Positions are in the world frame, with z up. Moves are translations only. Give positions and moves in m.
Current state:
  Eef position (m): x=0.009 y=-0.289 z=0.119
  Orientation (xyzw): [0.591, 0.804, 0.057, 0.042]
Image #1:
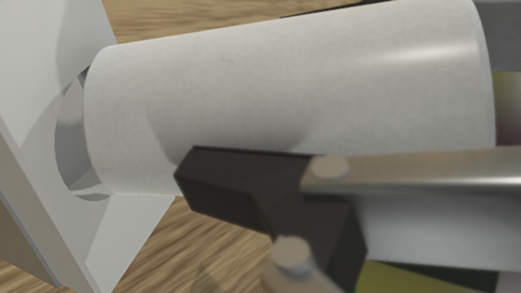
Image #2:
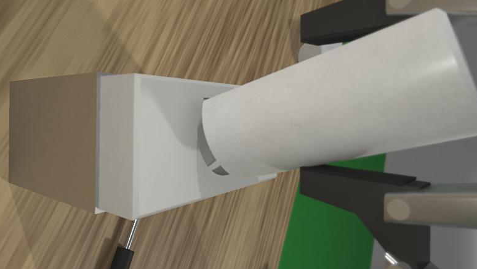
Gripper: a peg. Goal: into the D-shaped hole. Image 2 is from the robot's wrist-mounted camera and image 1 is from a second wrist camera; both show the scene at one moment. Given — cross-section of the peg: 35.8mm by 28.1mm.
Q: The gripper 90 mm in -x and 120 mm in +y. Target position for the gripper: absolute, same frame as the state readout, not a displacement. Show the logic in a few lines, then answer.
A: Now at x=0.009 y=-0.289 z=0.119
Move by x=-0.090 y=0.120 z=0.000
x: 0.009 - 0.090 = -0.081
y: -0.289 + 0.120 = -0.169
z: 0.119 + 0.000 = 0.119
Answer: x=-0.081 y=-0.169 z=0.119
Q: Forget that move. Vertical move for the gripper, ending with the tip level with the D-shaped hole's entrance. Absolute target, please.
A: x=0.009 y=-0.289 z=0.113
